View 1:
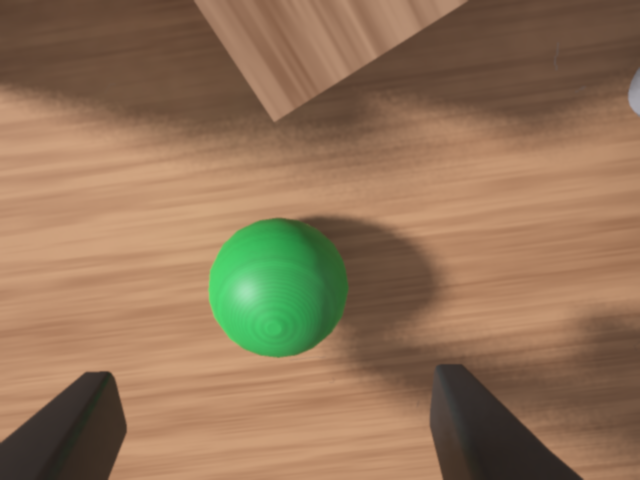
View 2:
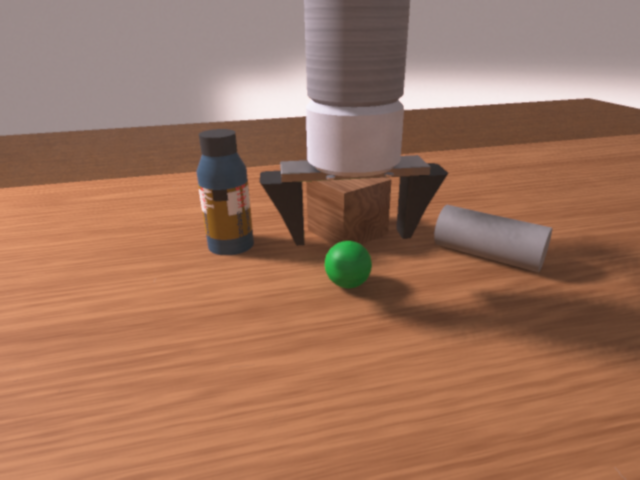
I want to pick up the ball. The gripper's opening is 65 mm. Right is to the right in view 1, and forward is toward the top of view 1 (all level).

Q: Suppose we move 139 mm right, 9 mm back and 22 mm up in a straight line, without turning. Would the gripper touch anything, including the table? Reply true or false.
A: false
